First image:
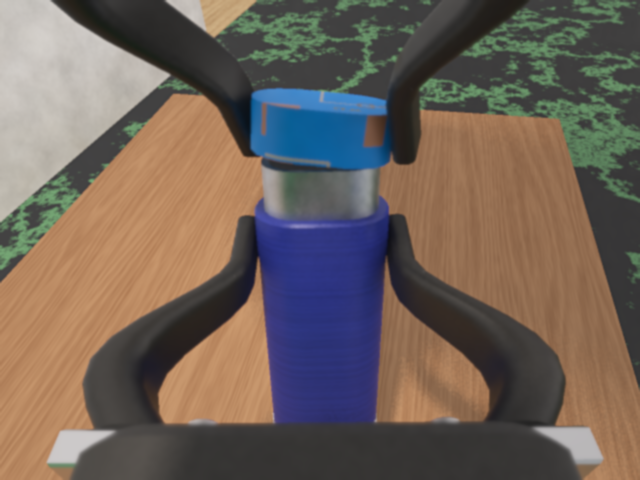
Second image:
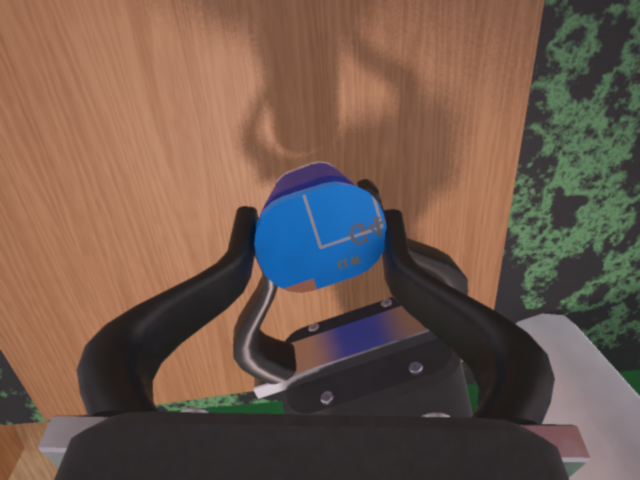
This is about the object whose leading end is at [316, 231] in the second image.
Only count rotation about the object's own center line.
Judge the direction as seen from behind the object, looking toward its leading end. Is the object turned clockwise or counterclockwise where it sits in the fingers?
Counterclockwise
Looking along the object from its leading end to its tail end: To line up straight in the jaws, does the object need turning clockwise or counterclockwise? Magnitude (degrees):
Counterclockwise, 18 deg
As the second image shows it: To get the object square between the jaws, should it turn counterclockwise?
No
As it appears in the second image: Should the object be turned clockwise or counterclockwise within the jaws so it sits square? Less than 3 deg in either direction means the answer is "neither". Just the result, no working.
Clockwise
